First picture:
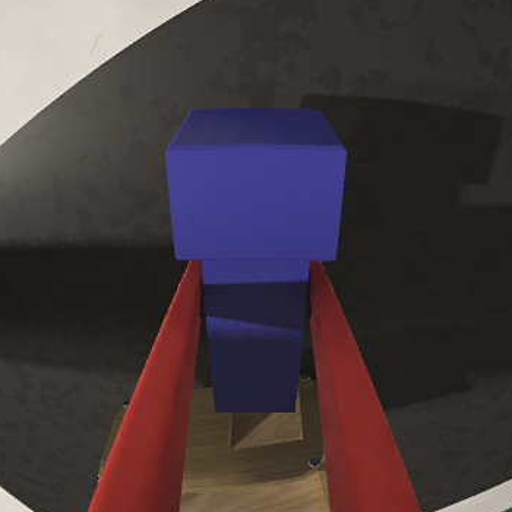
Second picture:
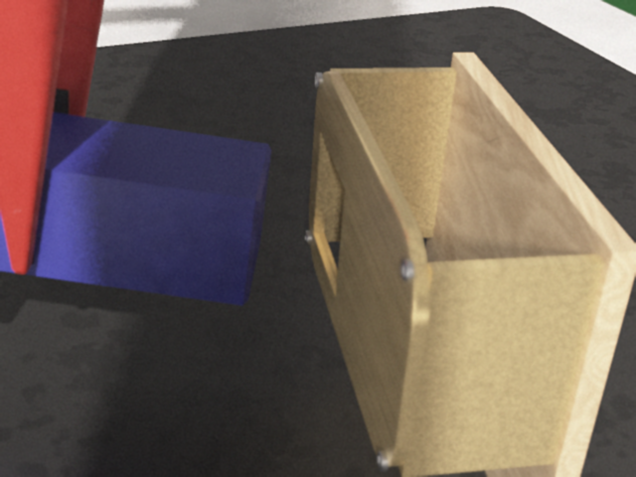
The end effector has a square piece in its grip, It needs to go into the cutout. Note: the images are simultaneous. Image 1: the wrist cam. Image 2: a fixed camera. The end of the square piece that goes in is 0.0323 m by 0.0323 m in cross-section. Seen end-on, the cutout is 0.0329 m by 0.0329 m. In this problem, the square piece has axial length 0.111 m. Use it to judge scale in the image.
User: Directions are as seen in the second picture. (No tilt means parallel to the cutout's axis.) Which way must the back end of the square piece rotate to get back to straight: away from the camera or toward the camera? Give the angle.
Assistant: Toward the camera, 9.8°
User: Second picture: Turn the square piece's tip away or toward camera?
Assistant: away
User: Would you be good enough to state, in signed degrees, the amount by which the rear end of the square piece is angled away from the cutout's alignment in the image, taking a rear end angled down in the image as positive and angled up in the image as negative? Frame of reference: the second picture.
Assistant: -10.5°
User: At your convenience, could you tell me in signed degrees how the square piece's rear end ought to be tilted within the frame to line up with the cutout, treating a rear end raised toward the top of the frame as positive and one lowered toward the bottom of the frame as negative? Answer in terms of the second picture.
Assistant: -10.5°
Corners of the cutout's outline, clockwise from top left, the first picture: (231, 396), (298, 385), (303, 439), (227, 449)
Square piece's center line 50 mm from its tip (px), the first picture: (255, 291)
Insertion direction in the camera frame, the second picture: [0.98, -0.04, 0.19]
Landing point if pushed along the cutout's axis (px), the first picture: (264, 412)
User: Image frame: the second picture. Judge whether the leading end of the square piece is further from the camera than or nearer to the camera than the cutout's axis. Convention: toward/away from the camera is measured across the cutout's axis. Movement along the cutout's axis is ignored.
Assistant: Further
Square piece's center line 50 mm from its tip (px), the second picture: (76, 197)
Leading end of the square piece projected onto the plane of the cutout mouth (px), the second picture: (327, 221)
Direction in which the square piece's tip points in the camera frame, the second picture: [0.99, 0.14, 0.02]
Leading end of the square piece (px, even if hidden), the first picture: (255, 385)
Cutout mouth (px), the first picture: (264, 416)
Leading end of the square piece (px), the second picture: (260, 223)
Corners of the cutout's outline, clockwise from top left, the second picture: (320, 132), (345, 189), (335, 297), (313, 233)
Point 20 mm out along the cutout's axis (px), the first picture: (254, 386)
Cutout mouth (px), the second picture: (328, 213)
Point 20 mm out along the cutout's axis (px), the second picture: (255, 215)
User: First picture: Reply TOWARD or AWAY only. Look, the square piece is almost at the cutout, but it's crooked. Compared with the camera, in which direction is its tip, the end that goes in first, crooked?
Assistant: AWAY
